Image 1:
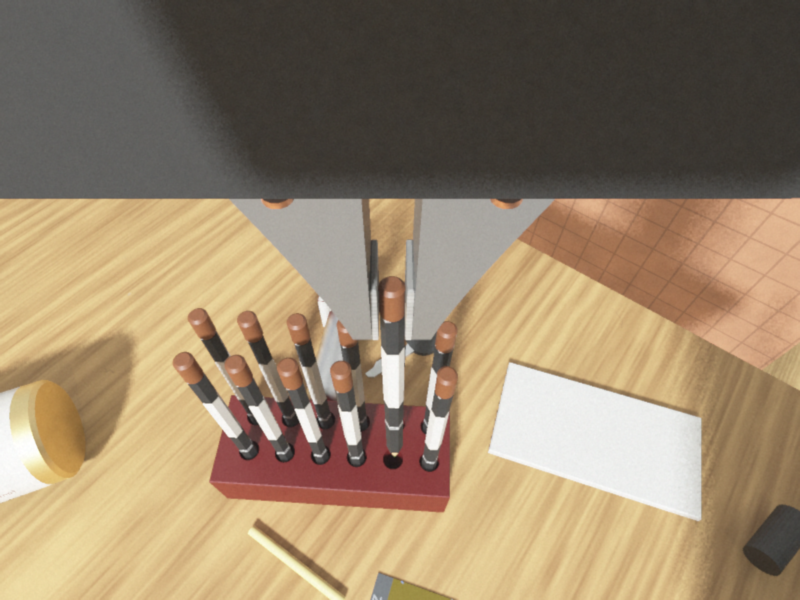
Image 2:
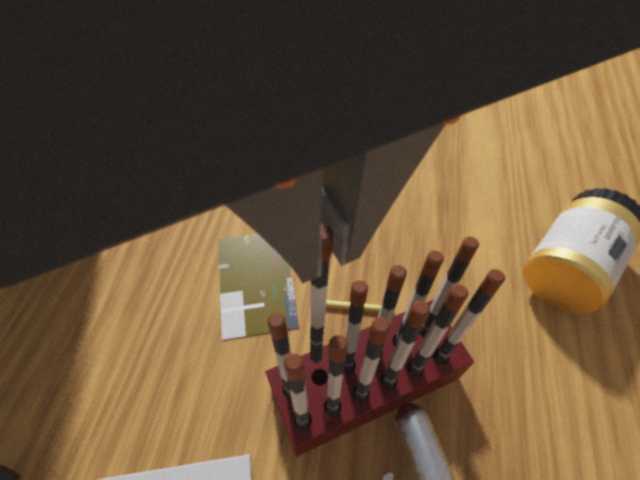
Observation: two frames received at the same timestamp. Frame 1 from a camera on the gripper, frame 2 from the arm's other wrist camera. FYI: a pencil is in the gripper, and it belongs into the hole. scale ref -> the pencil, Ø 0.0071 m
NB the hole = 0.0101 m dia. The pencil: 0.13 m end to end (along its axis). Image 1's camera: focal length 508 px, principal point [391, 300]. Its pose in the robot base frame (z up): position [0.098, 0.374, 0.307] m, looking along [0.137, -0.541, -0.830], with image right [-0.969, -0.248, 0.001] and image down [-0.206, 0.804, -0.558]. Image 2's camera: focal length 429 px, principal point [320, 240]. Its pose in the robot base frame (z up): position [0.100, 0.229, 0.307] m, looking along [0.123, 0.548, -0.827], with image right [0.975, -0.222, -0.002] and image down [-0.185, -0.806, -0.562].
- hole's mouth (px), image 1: [393, 459]
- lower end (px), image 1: [394, 455]
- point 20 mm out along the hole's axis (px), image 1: [393, 446]
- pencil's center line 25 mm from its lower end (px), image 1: [394, 435]
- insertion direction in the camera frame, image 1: [0.00, 0.56, 0.83]
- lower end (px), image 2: [315, 363]
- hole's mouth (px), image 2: [319, 377]
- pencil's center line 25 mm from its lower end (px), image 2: [316, 348]
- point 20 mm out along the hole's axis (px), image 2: [319, 366]
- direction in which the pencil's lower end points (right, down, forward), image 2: [-0.02, 0.54, 0.84]
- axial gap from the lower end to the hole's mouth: 0.016 m
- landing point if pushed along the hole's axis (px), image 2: [316, 372]
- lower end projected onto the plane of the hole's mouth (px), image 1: [394, 465]
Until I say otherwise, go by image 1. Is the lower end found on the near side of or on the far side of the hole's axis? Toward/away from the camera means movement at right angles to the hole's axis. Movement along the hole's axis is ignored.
near side
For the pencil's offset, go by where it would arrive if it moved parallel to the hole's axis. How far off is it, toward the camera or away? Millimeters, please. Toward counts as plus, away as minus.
+3 mm
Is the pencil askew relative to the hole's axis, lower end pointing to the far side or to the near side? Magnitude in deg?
near side, 2 deg
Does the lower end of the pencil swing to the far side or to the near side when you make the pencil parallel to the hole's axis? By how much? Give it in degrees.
far side, 2 deg
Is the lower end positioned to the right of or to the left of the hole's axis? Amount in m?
right, 0.001 m
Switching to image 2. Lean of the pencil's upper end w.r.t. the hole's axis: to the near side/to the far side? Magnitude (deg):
near side, 1 deg
